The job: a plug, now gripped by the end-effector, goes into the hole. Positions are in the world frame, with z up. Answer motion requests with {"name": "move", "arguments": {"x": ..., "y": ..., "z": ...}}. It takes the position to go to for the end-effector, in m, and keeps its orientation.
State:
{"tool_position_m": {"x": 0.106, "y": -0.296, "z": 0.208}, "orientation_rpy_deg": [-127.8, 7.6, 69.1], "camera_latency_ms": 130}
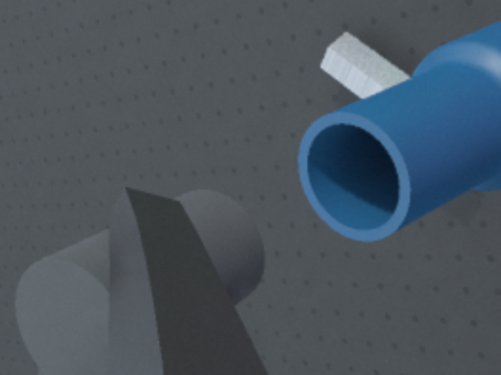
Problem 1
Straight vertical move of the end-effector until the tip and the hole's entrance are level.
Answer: {"name": "move", "arguments": {"x": 0.106, "y": -0.296, "z": 0.167}}
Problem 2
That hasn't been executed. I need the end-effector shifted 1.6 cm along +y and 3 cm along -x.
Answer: {"name": "move", "arguments": {"x": 0.076, "y": -0.280, "z": 0.208}}
